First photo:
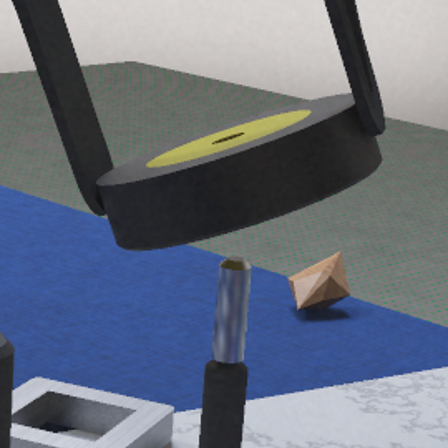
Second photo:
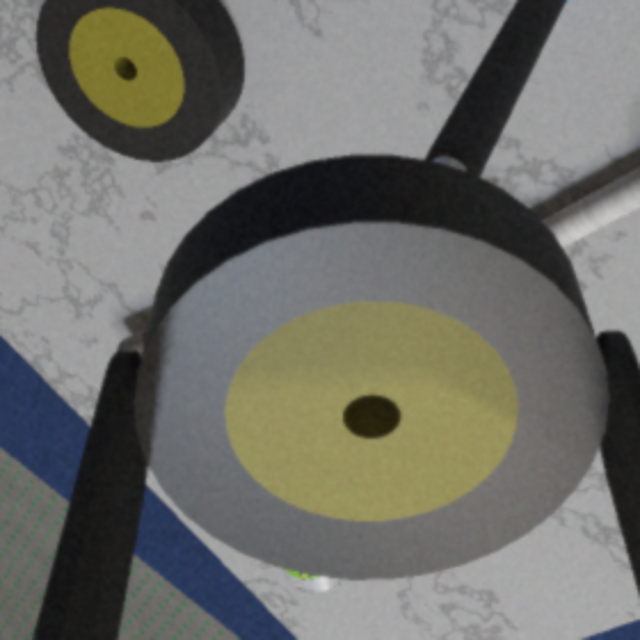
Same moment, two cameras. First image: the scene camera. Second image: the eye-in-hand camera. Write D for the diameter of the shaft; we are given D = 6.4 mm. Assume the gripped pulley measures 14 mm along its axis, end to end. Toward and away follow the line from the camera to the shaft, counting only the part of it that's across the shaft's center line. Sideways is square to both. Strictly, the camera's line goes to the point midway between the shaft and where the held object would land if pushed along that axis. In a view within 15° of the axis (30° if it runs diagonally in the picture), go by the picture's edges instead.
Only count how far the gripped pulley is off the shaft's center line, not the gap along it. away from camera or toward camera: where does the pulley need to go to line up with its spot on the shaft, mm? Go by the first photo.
toward camera, 3.5 mm
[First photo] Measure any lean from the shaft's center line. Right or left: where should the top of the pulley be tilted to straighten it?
right
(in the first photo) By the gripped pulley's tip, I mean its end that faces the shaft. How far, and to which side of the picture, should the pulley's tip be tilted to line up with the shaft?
22° to the left
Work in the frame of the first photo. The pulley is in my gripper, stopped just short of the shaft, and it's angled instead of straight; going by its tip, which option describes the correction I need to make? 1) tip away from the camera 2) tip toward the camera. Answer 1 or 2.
1
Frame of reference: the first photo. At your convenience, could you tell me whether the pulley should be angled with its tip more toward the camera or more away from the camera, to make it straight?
Away
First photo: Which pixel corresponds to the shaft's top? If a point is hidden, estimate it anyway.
(235, 258)
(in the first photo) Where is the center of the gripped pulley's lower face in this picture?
(249, 203)
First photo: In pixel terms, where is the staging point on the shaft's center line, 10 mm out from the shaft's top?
(240, 209)
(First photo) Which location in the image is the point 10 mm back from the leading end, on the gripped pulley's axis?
(233, 155)
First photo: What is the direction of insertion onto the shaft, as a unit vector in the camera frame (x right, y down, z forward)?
[-0.06, 0.95, 0.30]
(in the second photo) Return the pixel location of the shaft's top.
(402, 260)
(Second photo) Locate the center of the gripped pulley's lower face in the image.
(368, 332)
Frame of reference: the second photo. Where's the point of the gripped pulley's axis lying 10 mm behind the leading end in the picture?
(370, 393)
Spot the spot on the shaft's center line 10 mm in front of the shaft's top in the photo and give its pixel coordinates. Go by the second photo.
(376, 309)
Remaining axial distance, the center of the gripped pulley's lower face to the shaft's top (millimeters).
10.3 mm
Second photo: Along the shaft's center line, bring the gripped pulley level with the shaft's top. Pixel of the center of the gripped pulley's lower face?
(395, 280)
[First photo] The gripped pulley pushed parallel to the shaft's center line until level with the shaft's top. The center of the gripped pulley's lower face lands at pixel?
(244, 254)
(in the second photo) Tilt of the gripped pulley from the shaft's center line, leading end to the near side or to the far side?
far side
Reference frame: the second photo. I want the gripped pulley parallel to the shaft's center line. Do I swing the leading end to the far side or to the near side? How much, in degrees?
9° to the near side
